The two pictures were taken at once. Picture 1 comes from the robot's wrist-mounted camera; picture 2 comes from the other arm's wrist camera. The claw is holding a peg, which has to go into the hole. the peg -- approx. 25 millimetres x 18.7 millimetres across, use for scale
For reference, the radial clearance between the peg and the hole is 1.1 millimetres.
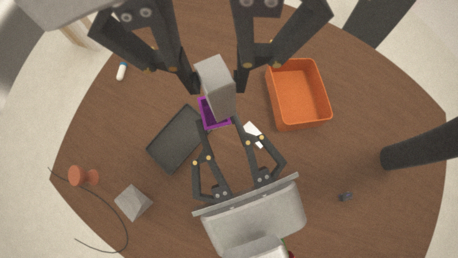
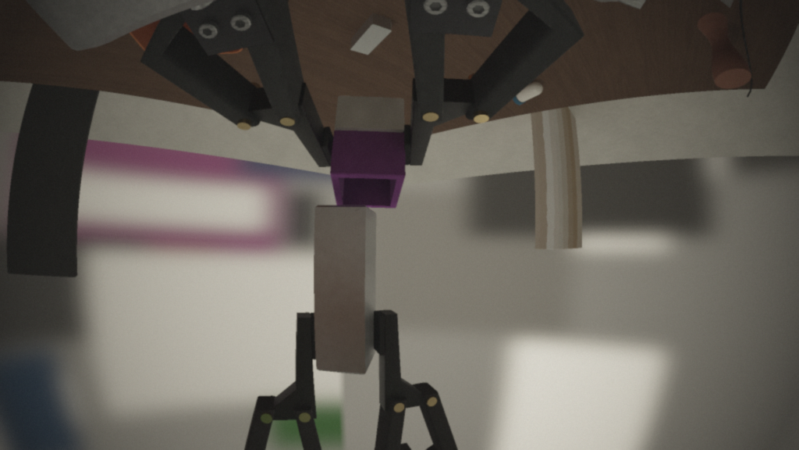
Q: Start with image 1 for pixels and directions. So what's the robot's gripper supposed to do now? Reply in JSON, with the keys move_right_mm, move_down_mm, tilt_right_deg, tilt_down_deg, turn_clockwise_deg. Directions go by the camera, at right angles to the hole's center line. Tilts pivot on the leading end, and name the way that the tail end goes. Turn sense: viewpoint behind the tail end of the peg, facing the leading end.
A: {"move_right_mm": -6.9, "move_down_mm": 2.2, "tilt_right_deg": 4, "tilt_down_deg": 13, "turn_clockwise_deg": 11}
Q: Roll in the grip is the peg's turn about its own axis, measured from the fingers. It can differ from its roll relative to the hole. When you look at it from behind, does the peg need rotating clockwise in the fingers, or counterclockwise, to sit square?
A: clockwise
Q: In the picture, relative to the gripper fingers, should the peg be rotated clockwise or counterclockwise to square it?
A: It should be rotated clockwise.
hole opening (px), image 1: (214, 110)
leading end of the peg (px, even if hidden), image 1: (221, 107)
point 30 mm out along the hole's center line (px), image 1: (212, 106)
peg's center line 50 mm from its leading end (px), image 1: (215, 81)
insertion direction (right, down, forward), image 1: [-0.03, 0.01, 1.00]
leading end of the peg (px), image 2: (348, 208)
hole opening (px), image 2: (367, 193)
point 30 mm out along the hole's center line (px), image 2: (365, 268)
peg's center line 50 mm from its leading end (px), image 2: (347, 334)
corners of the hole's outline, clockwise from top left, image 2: (338, 177), (396, 179), (390, 206), (342, 204)
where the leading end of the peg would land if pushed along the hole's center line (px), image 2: (349, 193)
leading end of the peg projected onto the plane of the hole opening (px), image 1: (221, 108)
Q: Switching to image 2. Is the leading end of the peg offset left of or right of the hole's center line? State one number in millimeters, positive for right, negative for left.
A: -7.2
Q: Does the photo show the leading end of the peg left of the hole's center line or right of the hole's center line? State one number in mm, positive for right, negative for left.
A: -7.2
